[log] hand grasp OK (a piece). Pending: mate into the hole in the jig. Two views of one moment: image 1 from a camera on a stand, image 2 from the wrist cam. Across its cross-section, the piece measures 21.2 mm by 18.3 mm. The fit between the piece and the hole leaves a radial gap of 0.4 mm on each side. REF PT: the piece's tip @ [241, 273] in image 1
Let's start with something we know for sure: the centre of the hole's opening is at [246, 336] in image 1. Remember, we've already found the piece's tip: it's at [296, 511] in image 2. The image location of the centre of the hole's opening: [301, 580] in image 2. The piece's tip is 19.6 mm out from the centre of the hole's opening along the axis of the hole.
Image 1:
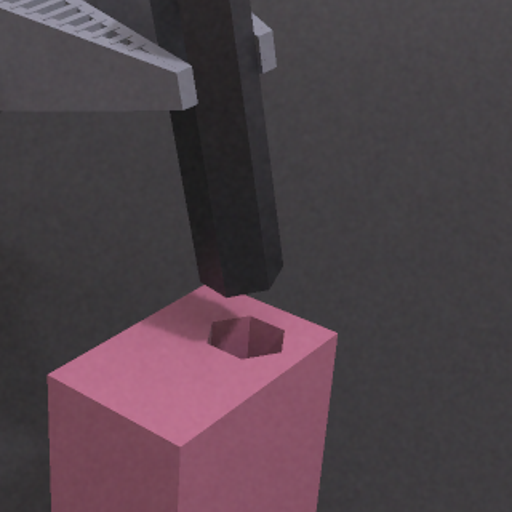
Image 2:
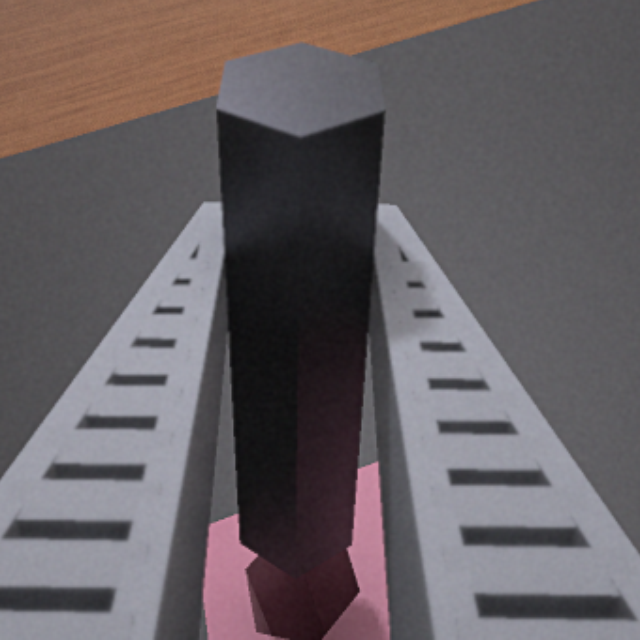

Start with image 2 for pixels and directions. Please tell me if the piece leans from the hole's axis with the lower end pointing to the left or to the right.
Left
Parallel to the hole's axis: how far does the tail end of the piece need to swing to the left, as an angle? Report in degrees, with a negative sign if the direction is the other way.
11
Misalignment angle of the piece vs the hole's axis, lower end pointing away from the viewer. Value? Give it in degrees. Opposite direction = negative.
6
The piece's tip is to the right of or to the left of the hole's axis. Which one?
Right
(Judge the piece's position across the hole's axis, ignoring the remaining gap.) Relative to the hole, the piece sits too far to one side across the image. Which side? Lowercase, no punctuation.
right
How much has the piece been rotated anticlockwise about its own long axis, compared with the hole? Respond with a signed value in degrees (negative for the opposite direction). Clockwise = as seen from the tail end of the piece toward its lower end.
-15
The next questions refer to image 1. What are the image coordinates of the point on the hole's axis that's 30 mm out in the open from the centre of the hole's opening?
[253, 233]
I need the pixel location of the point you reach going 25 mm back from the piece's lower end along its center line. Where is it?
[228, 187]
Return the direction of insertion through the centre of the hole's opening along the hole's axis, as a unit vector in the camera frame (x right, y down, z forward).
[-0.01, 0.89, 0.45]
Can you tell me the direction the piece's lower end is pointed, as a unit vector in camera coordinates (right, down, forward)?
[0.19, 0.84, 0.51]
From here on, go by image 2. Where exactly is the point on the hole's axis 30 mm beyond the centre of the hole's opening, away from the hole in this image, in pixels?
[264, 475]
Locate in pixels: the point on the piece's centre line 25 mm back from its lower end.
[297, 416]
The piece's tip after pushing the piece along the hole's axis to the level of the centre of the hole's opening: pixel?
[318, 577]
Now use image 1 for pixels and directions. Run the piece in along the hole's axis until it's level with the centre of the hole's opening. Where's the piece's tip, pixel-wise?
[237, 340]
